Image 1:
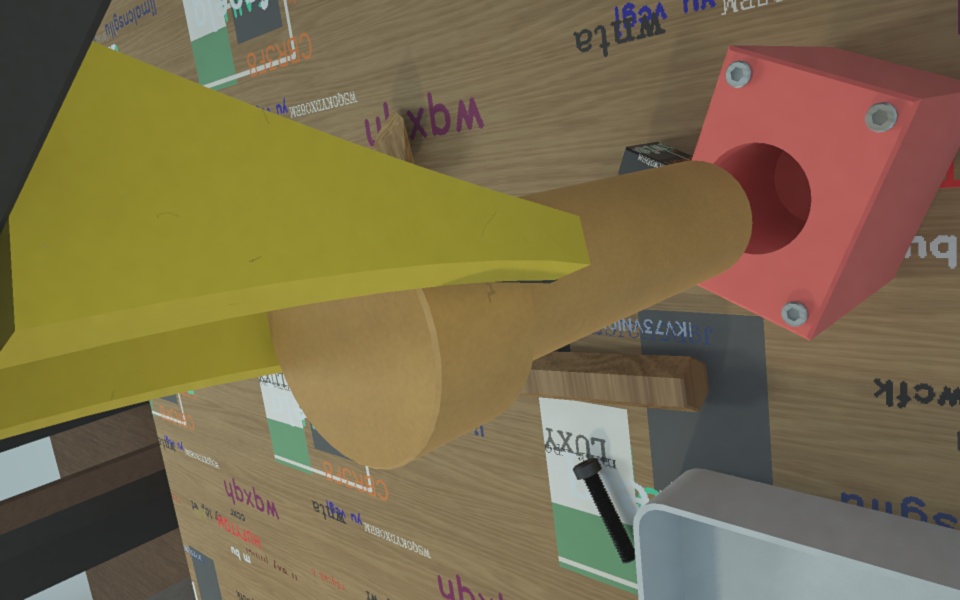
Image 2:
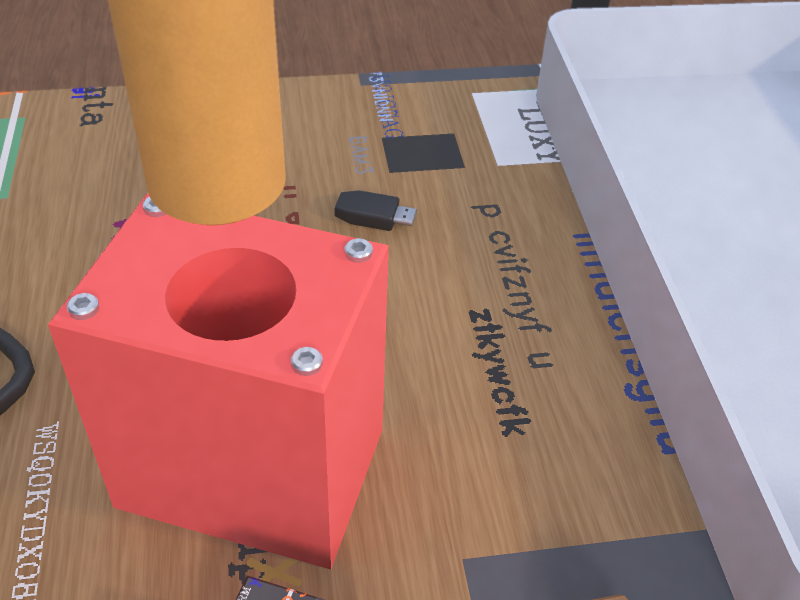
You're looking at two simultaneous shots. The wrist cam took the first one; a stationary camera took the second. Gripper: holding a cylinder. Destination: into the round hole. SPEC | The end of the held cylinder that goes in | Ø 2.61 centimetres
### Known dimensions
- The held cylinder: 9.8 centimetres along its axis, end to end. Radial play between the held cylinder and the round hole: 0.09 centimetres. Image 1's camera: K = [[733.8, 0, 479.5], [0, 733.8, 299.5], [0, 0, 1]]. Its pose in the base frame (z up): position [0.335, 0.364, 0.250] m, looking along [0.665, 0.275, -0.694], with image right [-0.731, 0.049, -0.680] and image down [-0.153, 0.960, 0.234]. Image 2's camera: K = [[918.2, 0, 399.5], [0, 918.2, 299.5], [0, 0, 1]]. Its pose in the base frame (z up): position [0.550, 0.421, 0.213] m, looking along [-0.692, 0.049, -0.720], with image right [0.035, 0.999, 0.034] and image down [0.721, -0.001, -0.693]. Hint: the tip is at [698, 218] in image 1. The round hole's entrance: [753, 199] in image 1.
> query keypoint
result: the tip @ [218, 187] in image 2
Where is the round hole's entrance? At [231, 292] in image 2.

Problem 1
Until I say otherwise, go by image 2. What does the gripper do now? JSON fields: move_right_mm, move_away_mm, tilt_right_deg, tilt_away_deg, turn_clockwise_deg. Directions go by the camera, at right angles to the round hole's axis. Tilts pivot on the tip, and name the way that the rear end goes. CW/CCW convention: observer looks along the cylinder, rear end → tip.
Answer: {"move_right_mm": -0.3, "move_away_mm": 0.1, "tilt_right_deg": 0, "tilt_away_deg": 0, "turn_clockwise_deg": 0}
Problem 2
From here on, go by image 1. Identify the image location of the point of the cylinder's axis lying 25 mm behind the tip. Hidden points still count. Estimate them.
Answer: [639, 238]
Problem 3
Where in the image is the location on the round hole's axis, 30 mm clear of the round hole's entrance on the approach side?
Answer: [696, 218]
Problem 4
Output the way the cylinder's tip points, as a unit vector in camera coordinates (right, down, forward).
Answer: [0.68, -0.23, 0.69]
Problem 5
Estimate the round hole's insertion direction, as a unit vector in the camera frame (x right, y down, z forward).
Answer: [0.68, -0.23, 0.69]
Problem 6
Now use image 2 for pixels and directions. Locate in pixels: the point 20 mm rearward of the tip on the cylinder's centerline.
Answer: [205, 98]
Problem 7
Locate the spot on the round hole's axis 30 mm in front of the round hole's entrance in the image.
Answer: [215, 182]
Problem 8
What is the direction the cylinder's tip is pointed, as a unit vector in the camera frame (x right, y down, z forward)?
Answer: [-0.03, 0.69, 0.72]
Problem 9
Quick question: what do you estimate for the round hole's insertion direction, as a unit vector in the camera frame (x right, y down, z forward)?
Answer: [-0.03, 0.69, 0.72]
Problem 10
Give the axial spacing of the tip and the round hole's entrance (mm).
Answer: 29
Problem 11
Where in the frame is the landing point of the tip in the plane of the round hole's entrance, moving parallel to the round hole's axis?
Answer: [232, 292]
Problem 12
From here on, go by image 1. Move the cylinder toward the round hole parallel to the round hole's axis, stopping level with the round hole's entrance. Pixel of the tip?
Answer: [753, 200]
